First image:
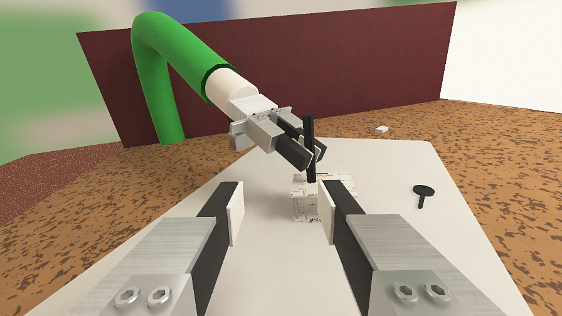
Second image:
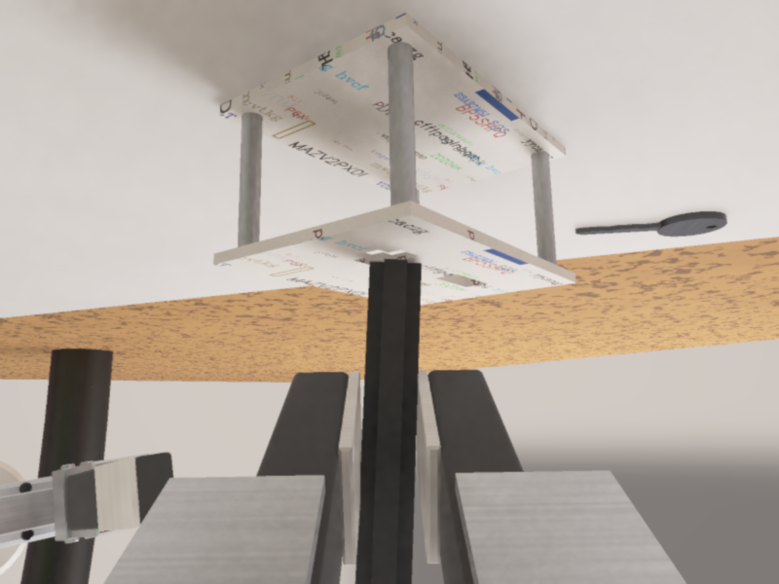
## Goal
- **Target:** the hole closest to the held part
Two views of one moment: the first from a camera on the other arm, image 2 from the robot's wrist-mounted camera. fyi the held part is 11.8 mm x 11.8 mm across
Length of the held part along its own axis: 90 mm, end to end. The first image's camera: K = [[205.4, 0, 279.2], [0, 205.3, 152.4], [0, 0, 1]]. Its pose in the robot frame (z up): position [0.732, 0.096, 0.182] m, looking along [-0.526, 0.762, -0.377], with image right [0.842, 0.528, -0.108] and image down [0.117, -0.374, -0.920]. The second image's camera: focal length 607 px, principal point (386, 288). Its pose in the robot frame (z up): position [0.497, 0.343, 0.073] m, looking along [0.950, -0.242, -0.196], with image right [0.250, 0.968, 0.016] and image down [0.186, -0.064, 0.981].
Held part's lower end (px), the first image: (311, 180)
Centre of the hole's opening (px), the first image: (308, 181)
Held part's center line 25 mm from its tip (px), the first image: (310, 164)
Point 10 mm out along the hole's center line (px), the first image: (308, 174)
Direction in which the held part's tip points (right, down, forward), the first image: [0.12, 0.89, 0.44]
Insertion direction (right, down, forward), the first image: [0.11, 0.92, 0.38]
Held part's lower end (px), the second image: (395, 264)
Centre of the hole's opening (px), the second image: (385, 258)
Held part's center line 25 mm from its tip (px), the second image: (391, 374)
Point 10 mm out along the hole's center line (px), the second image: (386, 302)
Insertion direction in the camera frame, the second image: [-0.02, -0.98, 0.20]
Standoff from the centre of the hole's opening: 0.6 mm
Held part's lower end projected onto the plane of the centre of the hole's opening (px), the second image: (395, 261)
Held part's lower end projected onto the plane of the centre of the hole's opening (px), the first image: (311, 181)
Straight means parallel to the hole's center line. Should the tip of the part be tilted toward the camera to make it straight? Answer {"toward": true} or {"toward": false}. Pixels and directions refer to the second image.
{"toward": false}
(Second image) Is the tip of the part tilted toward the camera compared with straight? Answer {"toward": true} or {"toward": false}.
{"toward": true}
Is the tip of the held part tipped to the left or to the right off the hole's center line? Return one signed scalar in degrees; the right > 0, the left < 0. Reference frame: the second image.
+3
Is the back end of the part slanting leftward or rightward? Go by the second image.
It slants leftward.
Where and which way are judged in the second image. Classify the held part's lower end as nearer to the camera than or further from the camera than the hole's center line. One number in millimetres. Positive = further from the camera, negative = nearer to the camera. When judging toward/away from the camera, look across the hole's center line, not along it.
+3.5
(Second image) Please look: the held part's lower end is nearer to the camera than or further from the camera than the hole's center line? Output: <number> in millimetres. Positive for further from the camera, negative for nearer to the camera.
+3.5
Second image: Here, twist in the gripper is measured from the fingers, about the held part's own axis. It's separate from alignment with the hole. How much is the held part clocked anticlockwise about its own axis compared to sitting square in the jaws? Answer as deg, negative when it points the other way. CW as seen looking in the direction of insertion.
0
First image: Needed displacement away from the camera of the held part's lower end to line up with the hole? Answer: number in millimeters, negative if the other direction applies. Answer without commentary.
+0.5
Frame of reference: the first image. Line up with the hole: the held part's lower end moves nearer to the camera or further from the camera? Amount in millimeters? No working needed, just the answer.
0.5 mm further
